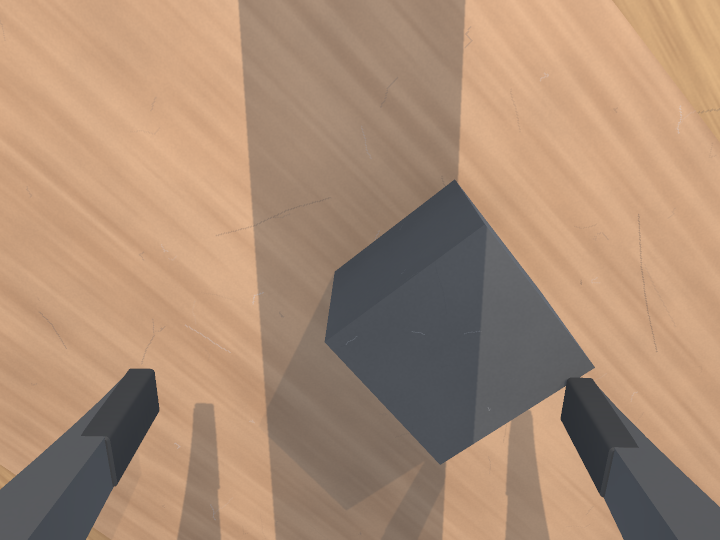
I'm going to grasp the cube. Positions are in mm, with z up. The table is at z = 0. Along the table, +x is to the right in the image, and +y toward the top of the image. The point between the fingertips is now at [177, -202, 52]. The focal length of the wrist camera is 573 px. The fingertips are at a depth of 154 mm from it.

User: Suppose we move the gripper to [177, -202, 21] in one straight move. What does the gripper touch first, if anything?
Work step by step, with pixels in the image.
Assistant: Path of the gripper's tip: [360, 394] to [361, 339]
Height above the table: 52 mm to 21 mm
After 1 mm, a finger hits the cube at [580, 376].
Answer: The cube

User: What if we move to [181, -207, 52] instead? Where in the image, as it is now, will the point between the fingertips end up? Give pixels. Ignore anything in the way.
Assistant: [375, 410]

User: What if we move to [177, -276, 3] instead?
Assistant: [361, 484]
